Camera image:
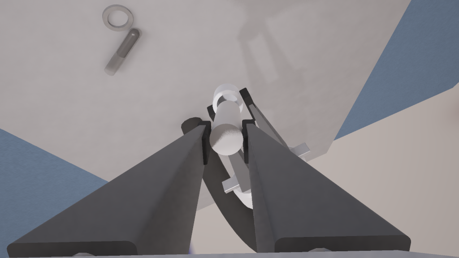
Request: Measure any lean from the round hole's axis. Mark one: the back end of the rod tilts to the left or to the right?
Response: left
